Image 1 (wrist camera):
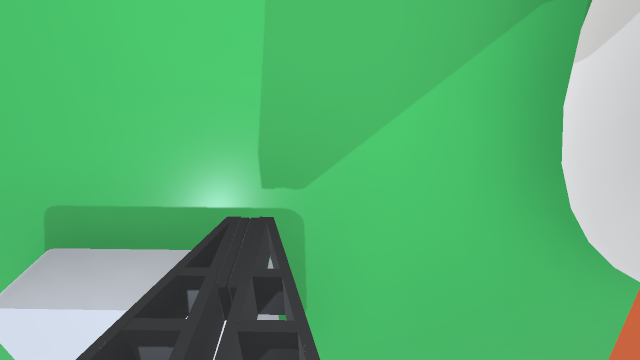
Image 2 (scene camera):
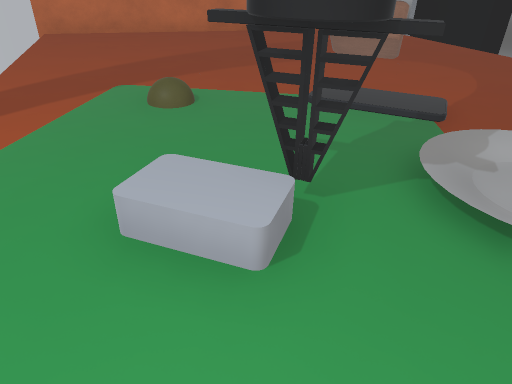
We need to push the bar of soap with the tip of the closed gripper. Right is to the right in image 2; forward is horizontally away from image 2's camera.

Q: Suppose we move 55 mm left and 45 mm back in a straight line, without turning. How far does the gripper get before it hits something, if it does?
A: About 18 mm
